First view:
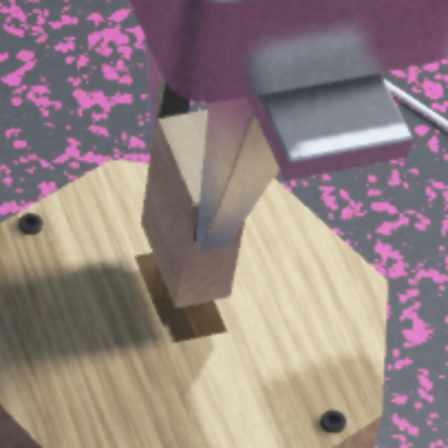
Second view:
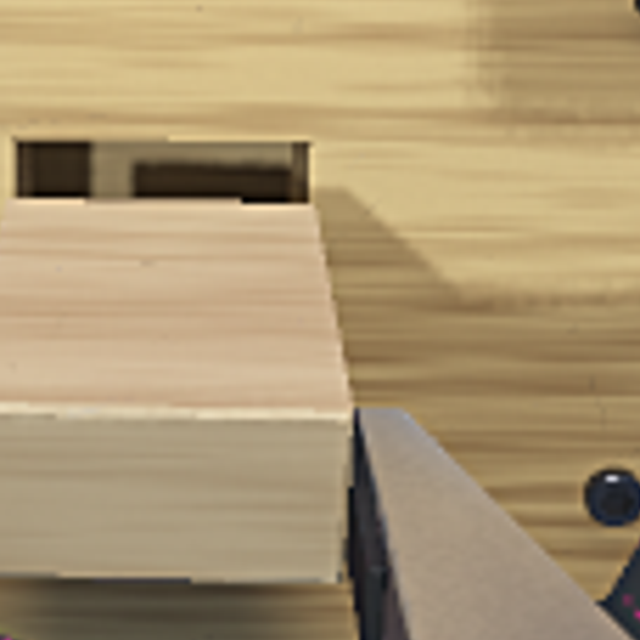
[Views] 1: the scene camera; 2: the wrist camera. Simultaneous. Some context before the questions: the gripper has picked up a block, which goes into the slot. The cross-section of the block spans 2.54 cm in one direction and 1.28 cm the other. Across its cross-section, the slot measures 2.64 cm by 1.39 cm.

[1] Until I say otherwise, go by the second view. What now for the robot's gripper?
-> It's lined up and straight, so push it straight in.
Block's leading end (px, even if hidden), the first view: [184, 261]
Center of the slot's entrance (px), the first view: [180, 293]
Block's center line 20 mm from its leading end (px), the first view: [194, 202]
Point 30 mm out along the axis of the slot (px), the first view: [195, 207]
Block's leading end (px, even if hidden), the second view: [159, 270]
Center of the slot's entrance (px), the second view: [160, 213]
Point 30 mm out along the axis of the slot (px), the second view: [158, 370]
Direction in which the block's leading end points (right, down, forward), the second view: [0.02, -0.31, 0.95]
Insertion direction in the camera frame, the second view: [0.02, -0.31, 0.95]
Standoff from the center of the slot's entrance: 1.2 cm
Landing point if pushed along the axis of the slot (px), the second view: [160, 216]
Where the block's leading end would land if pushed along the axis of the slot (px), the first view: [179, 293]
